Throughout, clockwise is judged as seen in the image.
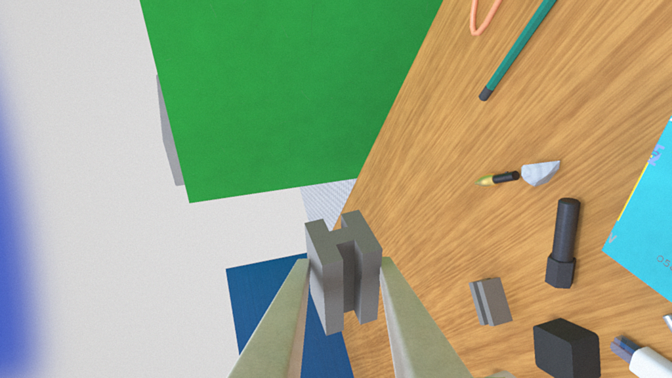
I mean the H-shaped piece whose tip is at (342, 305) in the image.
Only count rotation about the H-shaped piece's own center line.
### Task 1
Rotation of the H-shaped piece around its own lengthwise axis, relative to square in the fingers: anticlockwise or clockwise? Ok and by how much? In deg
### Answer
Anticlockwise, 19°
